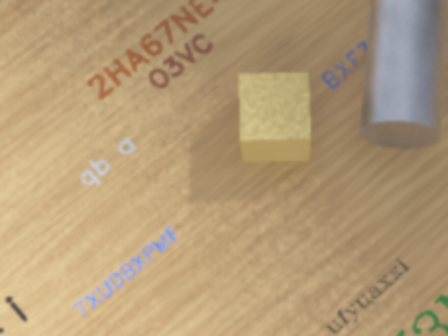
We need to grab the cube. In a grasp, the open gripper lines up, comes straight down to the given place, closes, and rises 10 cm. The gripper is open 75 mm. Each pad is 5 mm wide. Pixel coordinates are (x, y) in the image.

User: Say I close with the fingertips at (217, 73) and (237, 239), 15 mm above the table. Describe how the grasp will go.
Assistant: The fingers miss it, and close on air.
